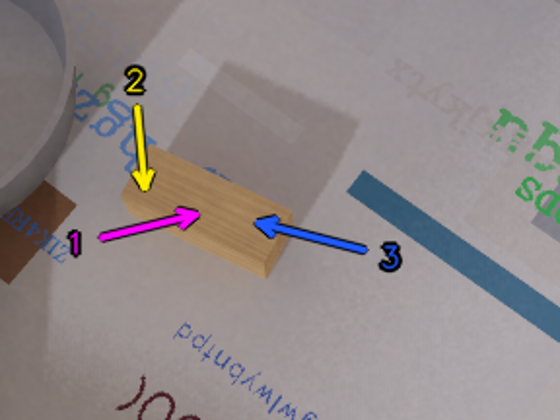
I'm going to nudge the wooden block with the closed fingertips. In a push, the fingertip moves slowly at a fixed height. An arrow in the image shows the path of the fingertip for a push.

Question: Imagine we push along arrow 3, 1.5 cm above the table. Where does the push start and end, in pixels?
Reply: From [364, 249] to [258, 223]

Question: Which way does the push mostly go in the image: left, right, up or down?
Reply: left

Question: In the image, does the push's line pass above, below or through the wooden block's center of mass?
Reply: Through it

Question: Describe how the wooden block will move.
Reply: It slides along with almost no turn.
